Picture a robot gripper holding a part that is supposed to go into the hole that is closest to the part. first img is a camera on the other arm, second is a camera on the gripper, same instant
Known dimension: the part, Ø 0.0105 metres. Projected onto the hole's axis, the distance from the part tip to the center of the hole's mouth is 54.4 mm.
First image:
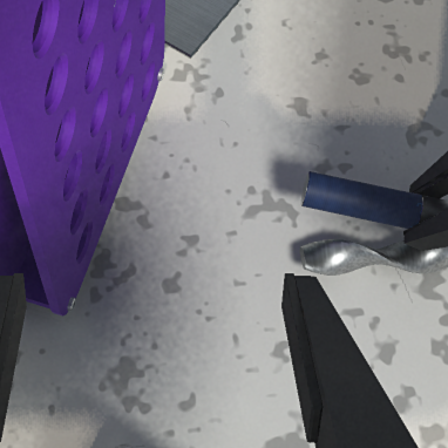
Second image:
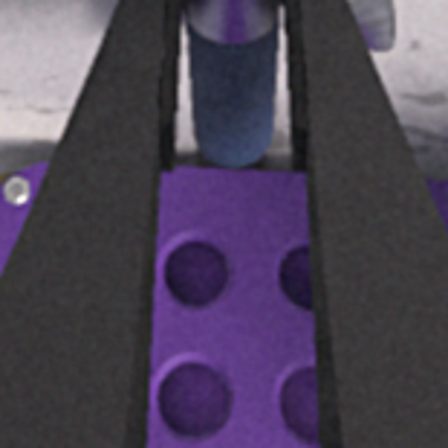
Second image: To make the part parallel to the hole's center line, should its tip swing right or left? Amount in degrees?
6° left
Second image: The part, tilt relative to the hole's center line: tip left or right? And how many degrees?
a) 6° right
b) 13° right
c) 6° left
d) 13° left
a
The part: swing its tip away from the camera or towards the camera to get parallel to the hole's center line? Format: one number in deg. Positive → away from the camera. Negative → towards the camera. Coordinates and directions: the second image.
1
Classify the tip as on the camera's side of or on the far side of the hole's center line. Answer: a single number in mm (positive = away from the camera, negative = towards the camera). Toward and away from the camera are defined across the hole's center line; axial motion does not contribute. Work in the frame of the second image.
3.4
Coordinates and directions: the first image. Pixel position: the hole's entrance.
[128, 131]
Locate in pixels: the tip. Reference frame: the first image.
[304, 188]
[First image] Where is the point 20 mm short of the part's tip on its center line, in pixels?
[372, 203]
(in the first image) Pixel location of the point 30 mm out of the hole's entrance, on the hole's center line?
[225, 158]
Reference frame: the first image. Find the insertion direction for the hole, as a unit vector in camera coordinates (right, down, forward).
[-0.95, -0.27, 0.15]
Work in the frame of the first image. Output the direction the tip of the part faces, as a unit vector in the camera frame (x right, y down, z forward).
[-0.98, -0.21, 0.06]
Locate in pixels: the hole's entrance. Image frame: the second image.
[196, 269]
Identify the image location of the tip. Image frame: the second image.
[233, 128]
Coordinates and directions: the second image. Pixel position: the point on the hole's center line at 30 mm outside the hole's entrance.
[211, 213]
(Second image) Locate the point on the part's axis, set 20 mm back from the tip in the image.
[233, 55]
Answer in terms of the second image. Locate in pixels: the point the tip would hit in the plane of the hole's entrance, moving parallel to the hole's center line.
[202, 249]
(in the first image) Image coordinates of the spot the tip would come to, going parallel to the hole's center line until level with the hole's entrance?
[127, 139]
